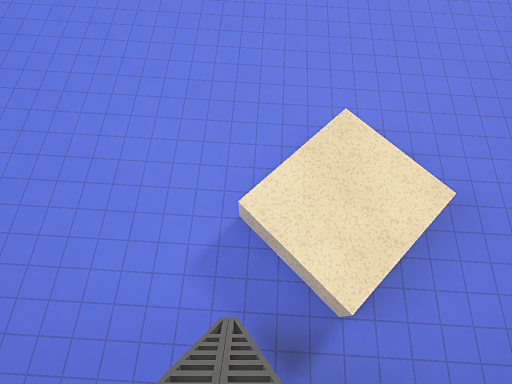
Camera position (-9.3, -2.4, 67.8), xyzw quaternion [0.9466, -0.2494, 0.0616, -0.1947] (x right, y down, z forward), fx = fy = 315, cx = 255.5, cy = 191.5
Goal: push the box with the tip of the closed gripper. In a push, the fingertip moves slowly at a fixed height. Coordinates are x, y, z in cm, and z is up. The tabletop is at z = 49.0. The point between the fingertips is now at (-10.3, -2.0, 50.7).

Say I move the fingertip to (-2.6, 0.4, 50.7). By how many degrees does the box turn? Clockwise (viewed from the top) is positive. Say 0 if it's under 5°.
0

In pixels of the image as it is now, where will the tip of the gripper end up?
(328, 219)

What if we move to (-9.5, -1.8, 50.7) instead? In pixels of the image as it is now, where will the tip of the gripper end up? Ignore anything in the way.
(240, 320)

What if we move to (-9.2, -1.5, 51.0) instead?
(243, 310)

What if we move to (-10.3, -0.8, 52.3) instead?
(214, 308)
